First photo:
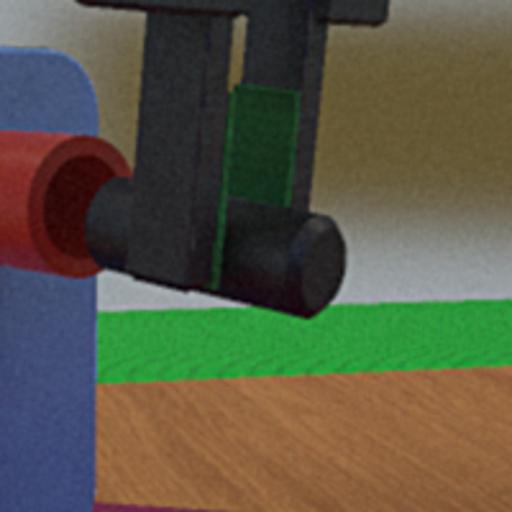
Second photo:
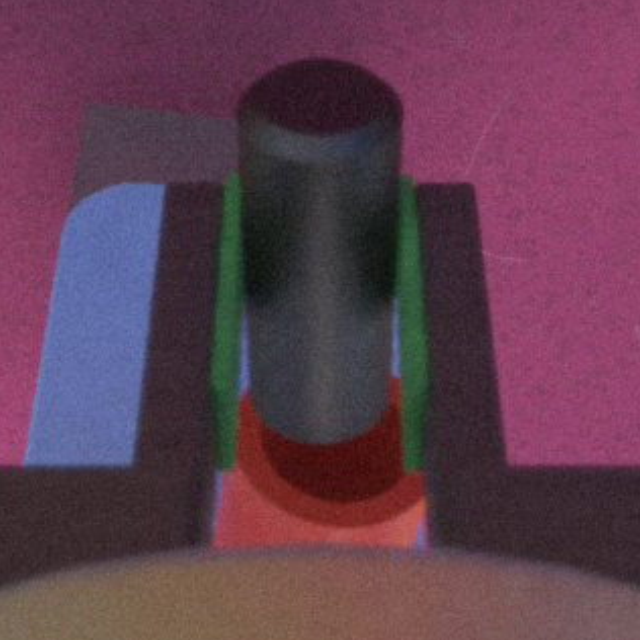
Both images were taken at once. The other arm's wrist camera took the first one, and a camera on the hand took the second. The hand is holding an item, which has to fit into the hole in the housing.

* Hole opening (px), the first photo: [84, 207]
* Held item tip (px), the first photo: [109, 222]
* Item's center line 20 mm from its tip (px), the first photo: [223, 247]
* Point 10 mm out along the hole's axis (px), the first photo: [131, 212]
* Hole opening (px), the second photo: [336, 437]
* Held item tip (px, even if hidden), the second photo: [320, 399]
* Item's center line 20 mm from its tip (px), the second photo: [320, 244]
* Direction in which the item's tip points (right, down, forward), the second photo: [0.00, 0.73, 0.68]
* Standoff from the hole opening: 3.1 mm
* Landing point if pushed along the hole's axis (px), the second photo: [315, 419]
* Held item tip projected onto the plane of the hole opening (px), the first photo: [95, 220]
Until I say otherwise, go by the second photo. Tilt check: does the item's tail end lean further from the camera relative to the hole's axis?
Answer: Yes
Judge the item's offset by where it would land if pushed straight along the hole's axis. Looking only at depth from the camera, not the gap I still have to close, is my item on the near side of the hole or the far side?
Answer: It's on the far side.
